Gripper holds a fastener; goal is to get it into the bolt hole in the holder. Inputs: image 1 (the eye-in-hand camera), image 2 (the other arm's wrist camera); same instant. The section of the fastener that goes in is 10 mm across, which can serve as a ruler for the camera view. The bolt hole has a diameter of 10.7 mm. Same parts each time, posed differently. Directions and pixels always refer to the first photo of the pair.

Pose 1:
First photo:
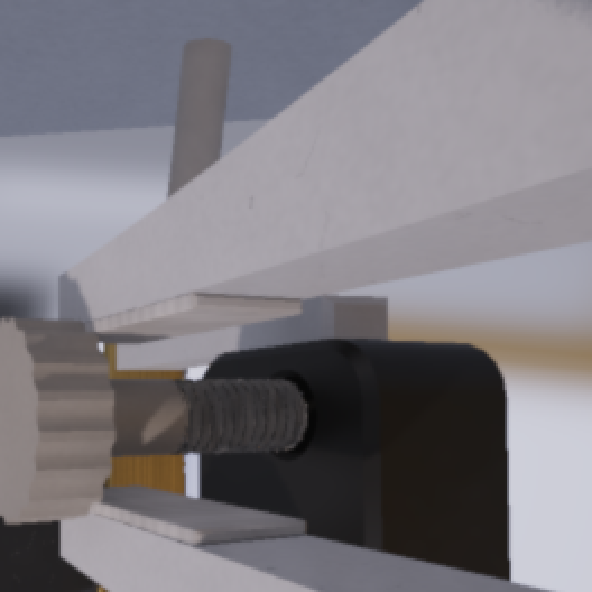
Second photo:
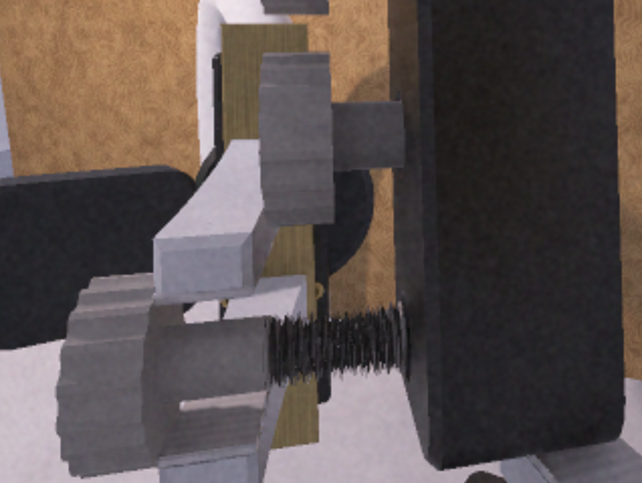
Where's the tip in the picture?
(284, 415)

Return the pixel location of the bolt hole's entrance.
(285, 415)

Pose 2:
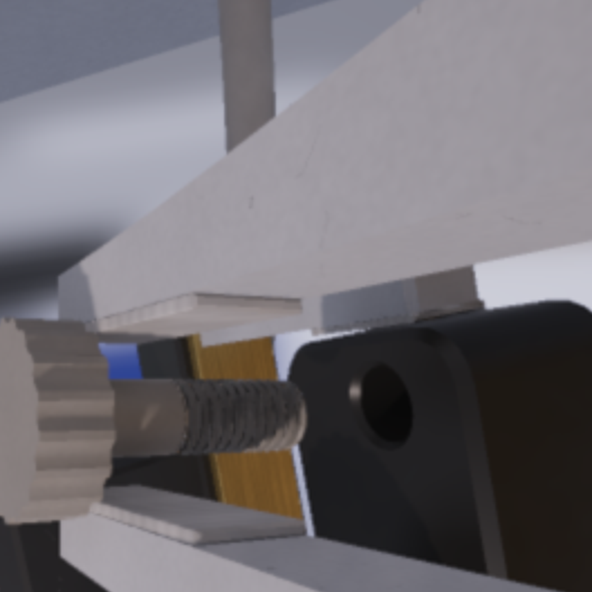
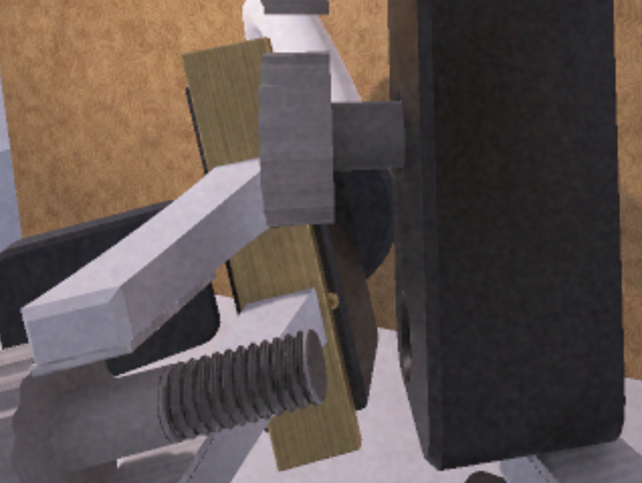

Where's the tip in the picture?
(284, 415)

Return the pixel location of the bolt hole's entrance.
(379, 405)

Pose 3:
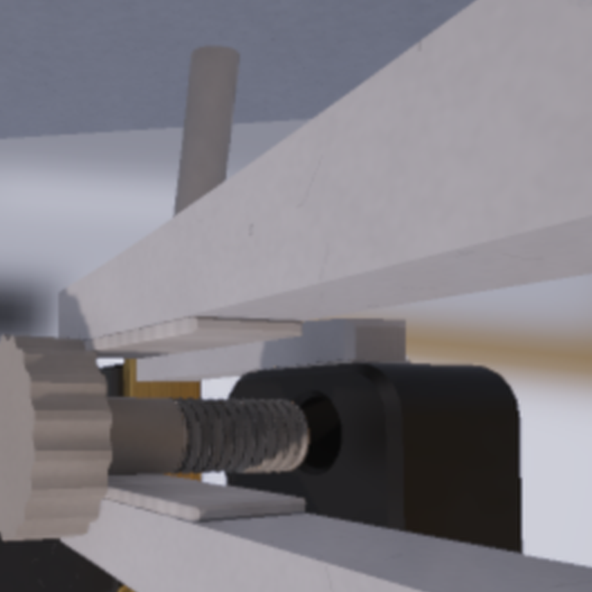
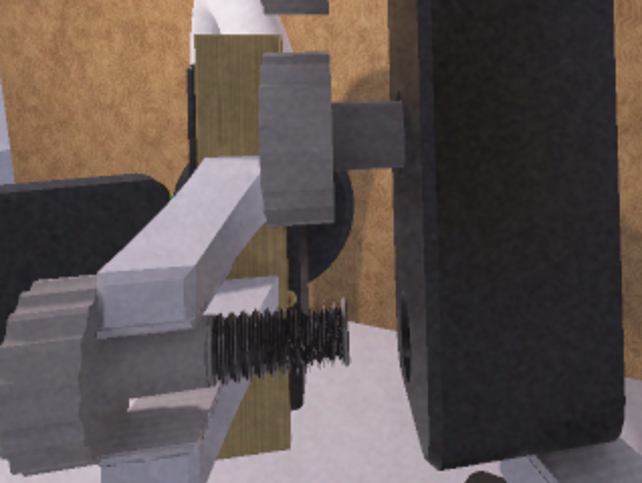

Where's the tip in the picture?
(286, 435)

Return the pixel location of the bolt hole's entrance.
(311, 432)

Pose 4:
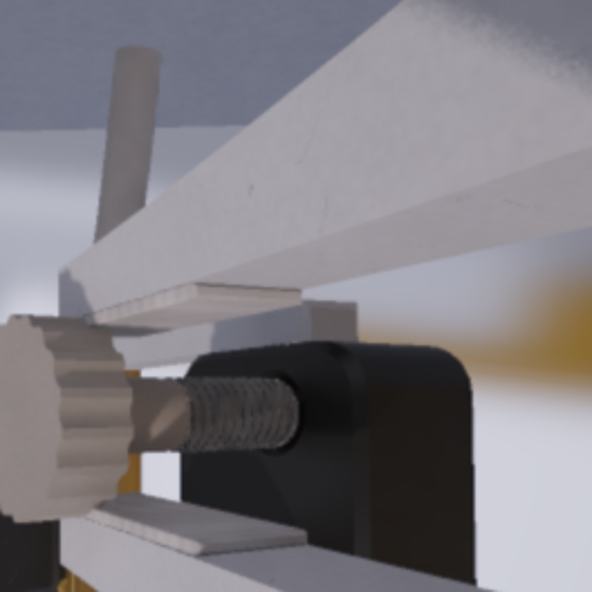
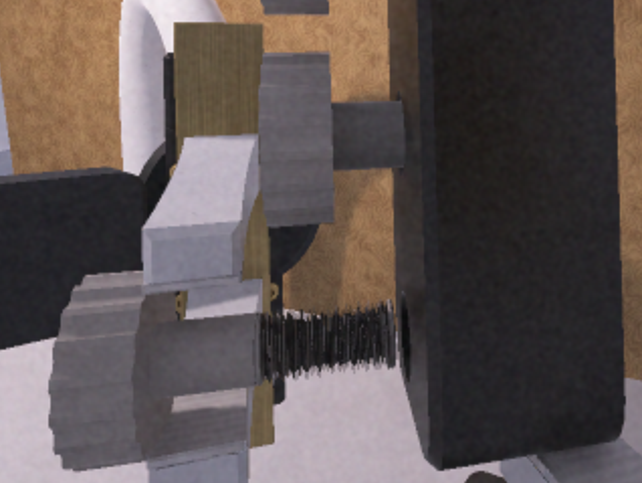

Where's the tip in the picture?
(274, 412)

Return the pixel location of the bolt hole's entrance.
(272, 412)

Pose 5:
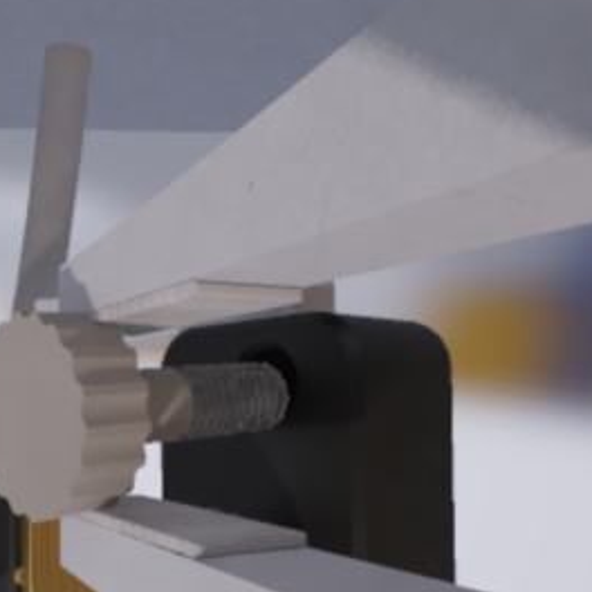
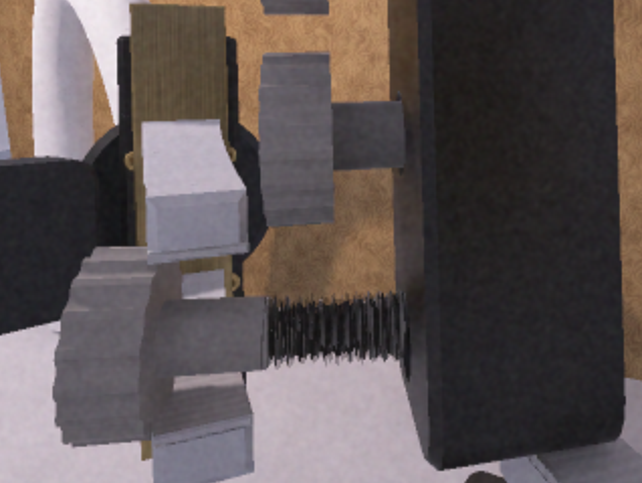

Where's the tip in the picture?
(262, 395)

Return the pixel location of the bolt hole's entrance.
(263, 384)
